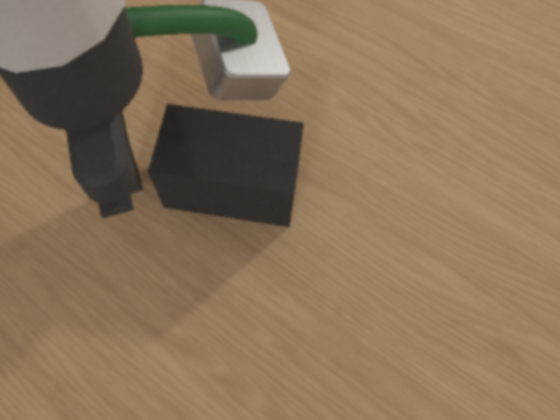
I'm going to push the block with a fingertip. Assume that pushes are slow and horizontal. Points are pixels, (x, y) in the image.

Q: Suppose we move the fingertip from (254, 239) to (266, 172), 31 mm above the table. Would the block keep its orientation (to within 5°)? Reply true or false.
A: false
